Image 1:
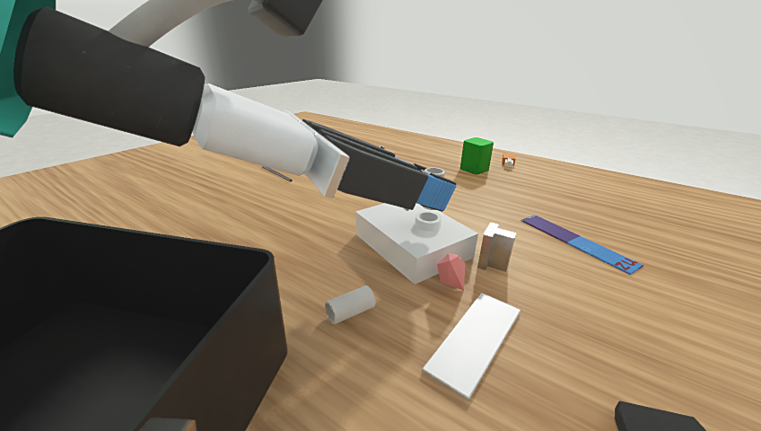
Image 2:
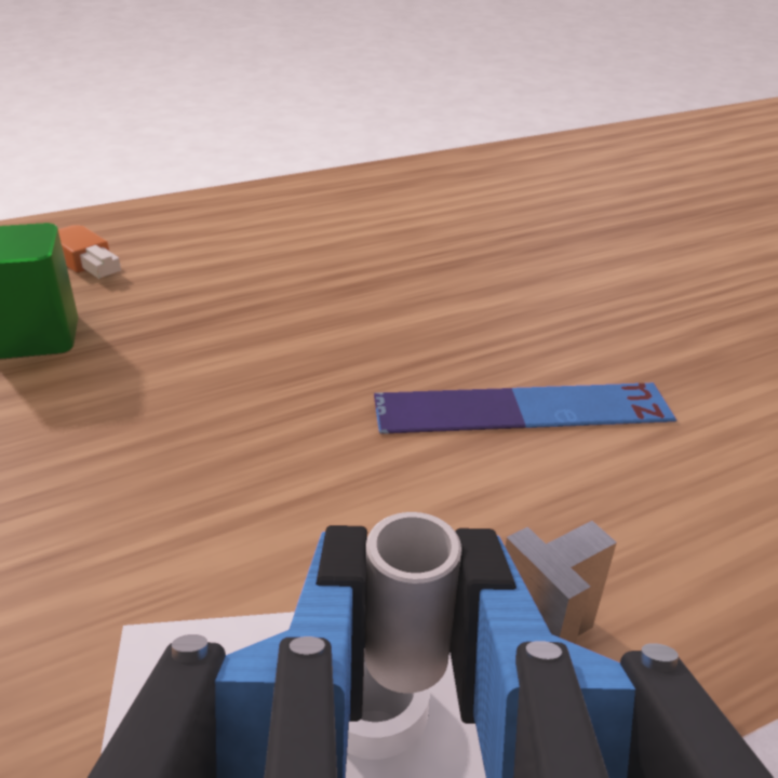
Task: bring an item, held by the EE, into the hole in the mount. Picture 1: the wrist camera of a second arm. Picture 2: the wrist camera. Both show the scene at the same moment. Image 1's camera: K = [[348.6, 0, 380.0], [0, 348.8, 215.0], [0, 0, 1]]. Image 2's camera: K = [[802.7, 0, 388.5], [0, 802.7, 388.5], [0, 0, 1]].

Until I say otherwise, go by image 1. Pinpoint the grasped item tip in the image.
(431, 205)
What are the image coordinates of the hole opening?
(428, 216)
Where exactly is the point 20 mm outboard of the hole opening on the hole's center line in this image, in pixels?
(430, 196)
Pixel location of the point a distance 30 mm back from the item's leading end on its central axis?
(434, 172)
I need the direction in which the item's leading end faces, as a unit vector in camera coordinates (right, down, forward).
[-0.02, 0.88, 0.47]
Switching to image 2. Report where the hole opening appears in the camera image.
(375, 685)
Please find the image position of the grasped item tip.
(406, 655)
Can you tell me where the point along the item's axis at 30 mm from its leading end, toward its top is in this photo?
(413, 550)
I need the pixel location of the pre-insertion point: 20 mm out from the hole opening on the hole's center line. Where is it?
(377, 624)
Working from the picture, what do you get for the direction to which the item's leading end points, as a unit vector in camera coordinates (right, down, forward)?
[-0.03, 0.81, 0.59]
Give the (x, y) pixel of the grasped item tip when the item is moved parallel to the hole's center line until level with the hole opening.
(403, 698)
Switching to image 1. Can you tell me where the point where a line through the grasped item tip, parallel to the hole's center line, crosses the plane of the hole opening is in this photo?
(429, 220)
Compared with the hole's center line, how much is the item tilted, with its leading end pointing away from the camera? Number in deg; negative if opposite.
0.0
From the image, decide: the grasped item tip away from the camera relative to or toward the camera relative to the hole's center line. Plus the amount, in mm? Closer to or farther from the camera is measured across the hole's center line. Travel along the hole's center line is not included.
toward, 6.4 mm
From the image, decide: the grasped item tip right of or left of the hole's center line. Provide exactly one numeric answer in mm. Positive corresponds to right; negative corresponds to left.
1.3
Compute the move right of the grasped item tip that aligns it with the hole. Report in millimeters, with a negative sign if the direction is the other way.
-1.3
